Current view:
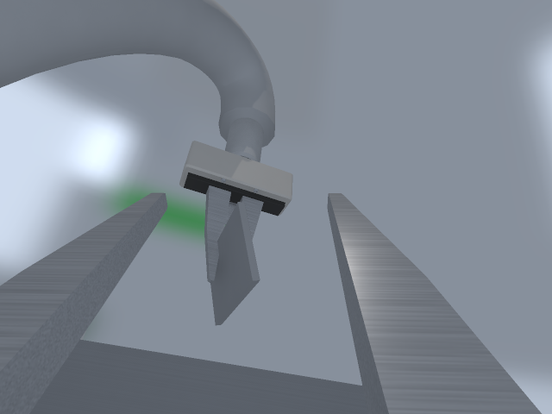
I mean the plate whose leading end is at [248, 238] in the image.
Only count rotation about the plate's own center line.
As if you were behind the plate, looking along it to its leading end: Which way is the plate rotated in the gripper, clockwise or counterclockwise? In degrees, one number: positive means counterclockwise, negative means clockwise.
-17
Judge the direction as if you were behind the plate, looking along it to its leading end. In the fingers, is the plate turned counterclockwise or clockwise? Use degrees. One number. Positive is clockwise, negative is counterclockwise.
+17
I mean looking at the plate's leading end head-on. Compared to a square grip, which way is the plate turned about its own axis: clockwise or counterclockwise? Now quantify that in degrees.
counterclockwise, 17°
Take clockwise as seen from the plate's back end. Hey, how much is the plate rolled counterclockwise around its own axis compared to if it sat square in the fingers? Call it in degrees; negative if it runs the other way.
-17
